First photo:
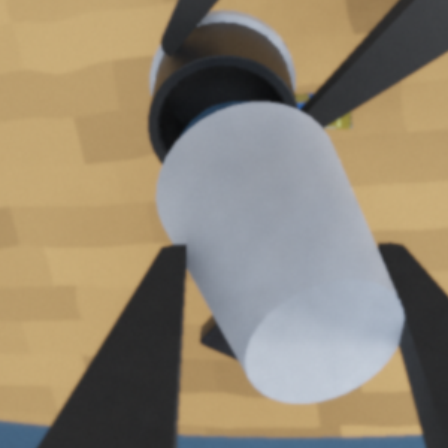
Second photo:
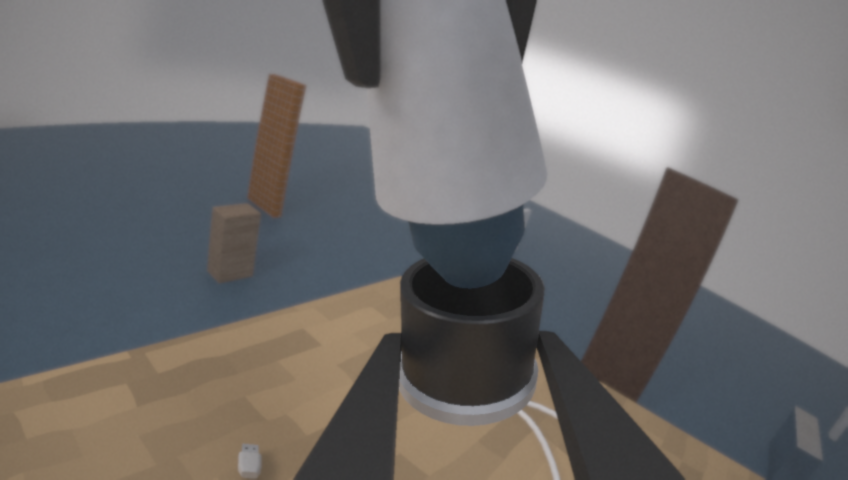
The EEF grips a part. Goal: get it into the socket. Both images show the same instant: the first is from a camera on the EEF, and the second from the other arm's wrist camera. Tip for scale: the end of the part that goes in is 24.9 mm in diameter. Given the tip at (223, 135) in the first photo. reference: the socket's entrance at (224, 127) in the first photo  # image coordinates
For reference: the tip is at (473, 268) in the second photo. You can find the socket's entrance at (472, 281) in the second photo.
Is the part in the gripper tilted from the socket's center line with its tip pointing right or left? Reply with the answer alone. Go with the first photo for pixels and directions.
Left
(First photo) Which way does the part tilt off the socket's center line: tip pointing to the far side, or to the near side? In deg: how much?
1 deg to the near side
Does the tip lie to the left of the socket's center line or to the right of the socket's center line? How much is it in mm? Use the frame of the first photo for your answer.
0.2 mm left
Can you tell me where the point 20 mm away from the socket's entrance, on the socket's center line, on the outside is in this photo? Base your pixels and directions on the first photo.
(225, 172)
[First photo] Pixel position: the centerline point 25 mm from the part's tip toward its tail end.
(252, 194)
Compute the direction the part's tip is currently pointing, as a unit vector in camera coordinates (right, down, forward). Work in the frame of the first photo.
[-0.19, -0.42, 0.88]
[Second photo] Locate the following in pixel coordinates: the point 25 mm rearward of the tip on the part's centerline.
(459, 169)
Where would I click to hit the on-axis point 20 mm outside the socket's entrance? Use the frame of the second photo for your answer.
(476, 199)
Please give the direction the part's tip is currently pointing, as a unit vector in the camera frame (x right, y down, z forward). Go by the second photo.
[0.17, 0.84, 0.52]
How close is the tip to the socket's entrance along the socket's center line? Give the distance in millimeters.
3.3 mm
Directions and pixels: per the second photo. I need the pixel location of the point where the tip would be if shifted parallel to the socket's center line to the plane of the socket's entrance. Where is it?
(472, 280)
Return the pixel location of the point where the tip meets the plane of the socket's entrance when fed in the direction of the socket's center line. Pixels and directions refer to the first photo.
(223, 128)
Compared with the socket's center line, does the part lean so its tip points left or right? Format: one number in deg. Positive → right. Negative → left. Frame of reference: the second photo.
+9
